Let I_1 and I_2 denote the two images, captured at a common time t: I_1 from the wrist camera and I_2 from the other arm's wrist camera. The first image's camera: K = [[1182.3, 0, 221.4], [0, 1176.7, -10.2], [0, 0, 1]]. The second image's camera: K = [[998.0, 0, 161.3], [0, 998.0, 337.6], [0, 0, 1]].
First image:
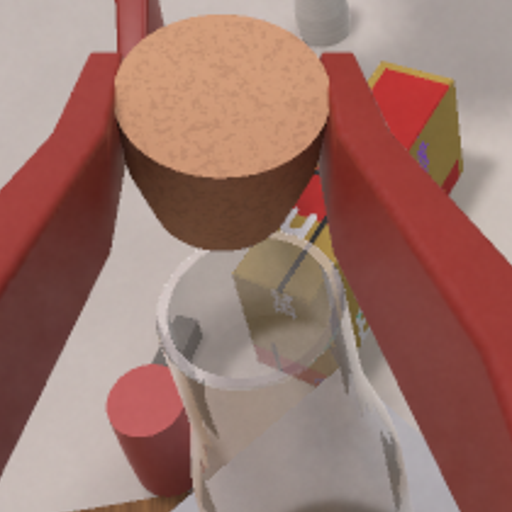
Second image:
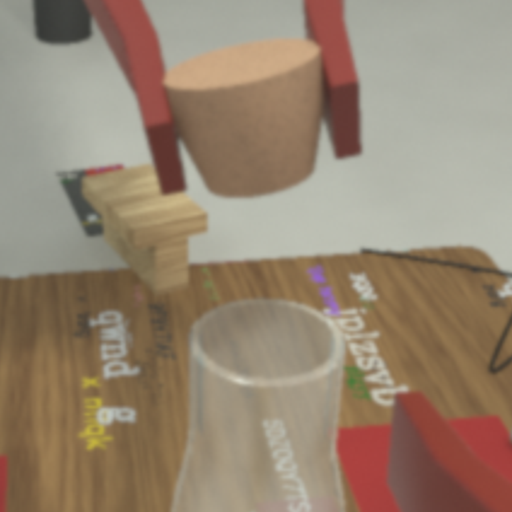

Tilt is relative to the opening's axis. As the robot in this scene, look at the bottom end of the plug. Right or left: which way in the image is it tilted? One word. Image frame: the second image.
right
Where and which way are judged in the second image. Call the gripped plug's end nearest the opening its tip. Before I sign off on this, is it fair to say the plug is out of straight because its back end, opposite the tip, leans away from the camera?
Yes
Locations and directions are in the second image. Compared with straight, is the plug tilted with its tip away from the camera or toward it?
It's tilted with its tip toward the camera.
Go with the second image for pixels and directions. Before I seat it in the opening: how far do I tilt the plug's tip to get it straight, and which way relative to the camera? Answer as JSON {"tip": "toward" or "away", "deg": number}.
{"tip": "away", "deg": 4}
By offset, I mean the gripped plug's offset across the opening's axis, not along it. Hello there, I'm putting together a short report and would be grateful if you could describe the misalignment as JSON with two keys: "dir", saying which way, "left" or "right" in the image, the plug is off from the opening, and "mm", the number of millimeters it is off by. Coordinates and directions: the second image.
{"dir": "left", "mm": 3}
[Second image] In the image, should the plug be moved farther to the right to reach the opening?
Yes
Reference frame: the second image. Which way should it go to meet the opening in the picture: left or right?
Right
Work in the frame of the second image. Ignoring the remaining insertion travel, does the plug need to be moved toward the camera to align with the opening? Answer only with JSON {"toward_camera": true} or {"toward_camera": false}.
{"toward_camera": true}
